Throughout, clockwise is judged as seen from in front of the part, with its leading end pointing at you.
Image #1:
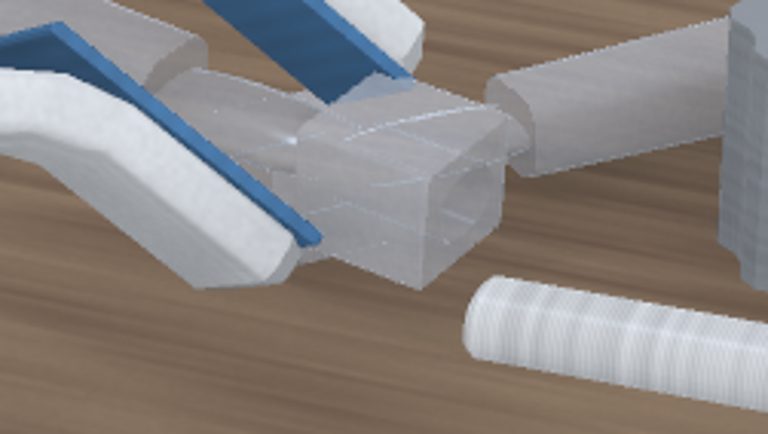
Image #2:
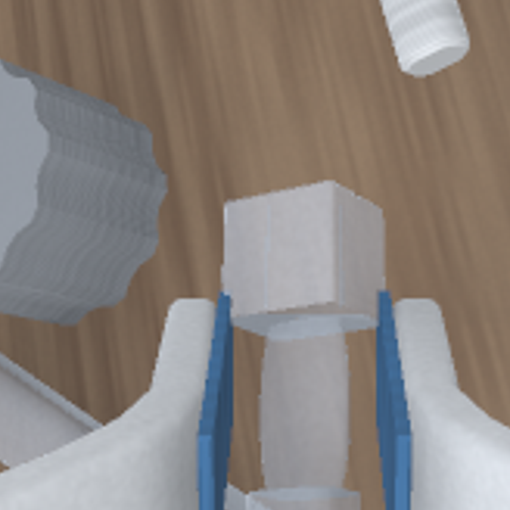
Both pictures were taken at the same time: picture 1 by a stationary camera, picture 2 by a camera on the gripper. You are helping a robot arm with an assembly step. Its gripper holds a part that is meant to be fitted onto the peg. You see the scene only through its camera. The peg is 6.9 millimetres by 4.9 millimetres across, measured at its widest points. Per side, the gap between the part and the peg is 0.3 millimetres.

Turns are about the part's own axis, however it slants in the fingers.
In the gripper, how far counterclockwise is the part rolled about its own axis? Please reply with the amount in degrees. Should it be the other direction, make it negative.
-31.7
